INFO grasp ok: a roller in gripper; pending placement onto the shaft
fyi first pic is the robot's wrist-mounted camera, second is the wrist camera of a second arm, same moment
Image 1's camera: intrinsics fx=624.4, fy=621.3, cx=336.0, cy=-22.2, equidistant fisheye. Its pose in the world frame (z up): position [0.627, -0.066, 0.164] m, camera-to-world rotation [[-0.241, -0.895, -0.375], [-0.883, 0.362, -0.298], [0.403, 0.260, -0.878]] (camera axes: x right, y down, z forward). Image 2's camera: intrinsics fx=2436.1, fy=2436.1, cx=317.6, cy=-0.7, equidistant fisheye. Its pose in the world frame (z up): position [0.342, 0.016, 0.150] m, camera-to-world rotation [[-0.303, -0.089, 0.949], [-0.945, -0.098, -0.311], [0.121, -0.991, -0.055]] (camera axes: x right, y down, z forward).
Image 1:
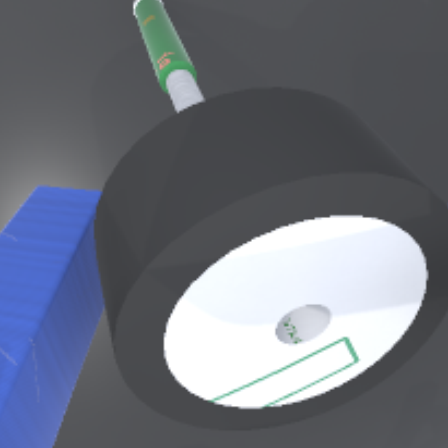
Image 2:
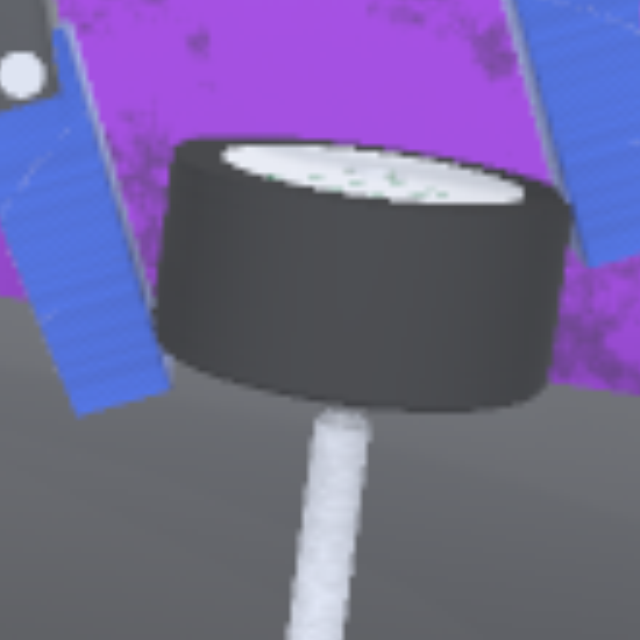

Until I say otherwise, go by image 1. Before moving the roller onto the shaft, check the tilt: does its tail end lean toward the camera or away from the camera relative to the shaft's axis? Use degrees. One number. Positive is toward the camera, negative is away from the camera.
-1
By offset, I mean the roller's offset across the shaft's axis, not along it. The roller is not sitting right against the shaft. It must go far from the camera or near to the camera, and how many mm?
Far from the camera, by 1.6 mm.
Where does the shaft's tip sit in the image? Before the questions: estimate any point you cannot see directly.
(239, 210)
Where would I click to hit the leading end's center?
(249, 221)
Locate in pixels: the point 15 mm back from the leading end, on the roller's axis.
(289, 298)
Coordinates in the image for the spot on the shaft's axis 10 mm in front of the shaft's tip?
(261, 253)
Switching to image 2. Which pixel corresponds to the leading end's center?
(349, 360)
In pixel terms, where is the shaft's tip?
(344, 410)
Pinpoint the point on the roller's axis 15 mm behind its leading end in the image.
(368, 216)
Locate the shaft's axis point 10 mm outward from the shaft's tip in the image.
(356, 315)
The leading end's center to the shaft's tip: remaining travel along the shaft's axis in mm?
5.0 mm
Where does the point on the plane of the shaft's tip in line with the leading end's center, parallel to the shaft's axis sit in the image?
(343, 407)
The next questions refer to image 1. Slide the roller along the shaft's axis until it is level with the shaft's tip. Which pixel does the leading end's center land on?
(238, 201)
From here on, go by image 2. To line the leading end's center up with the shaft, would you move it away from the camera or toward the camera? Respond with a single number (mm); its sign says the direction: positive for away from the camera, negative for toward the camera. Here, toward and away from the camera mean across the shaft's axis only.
-1.6
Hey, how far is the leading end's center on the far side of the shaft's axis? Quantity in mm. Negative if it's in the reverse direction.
+1.6
